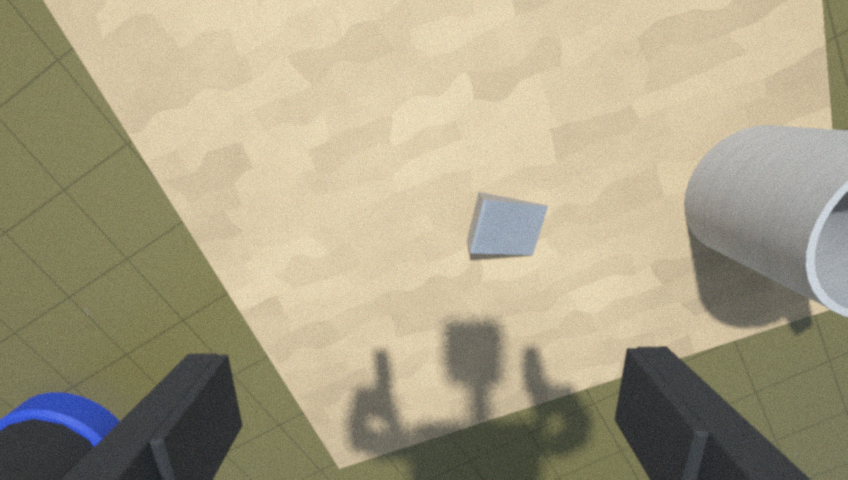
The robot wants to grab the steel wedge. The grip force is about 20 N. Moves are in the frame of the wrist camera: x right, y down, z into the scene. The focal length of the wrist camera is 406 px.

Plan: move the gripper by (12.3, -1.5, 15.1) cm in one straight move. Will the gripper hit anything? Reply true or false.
true

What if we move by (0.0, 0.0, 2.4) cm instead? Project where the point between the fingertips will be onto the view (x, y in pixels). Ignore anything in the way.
(426, 356)

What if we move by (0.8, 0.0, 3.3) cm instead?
(451, 348)

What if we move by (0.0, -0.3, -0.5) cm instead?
(427, 383)

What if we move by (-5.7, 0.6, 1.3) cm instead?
(207, 389)
